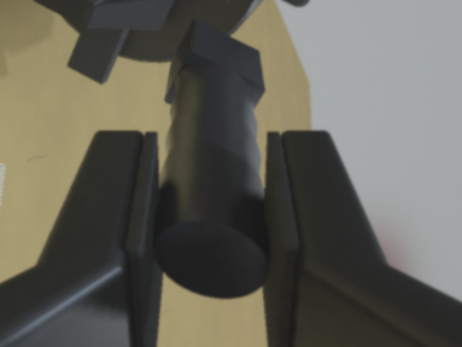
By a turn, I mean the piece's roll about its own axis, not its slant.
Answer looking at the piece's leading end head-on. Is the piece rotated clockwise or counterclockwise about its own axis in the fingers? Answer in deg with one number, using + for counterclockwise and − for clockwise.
27
